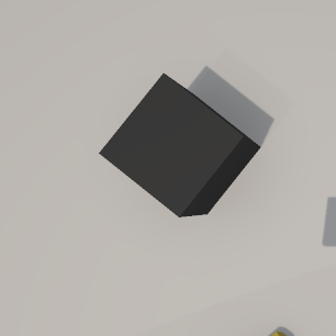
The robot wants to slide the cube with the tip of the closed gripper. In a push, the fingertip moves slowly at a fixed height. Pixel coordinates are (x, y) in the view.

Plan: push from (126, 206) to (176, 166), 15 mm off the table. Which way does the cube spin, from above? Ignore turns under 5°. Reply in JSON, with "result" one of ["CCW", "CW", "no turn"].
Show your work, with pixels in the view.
In the view, it goes mostly right.
The center of mass is at (187, 149). Projected to the push's height, it's at (192, 151).
The push's line passes through the center of mass.
Pushing right, through the center of mass, slides it with almost no turn.
Answer: {"result": "no turn"}
